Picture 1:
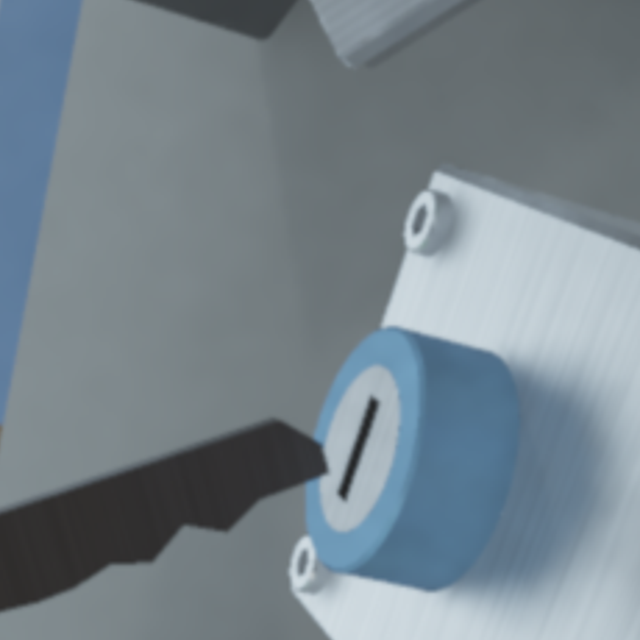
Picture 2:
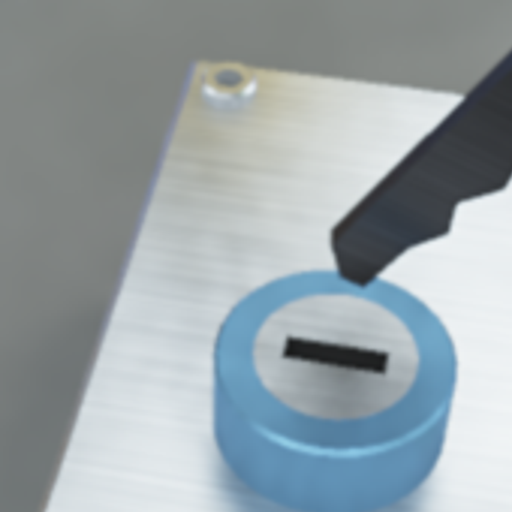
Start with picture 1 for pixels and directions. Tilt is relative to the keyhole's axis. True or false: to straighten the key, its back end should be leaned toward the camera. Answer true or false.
true
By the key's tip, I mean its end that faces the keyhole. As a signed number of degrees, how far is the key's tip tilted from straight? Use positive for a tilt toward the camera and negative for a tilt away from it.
+5°
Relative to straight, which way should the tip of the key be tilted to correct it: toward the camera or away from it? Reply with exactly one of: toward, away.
away
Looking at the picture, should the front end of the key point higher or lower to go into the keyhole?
lower
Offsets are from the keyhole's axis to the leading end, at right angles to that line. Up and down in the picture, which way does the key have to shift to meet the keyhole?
Up
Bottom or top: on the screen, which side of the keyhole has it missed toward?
bottom
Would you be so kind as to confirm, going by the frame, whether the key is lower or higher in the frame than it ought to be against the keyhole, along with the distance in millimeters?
Lower, 1.4 mm
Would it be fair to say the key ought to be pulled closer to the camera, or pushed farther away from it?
pushed
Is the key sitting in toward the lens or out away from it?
in
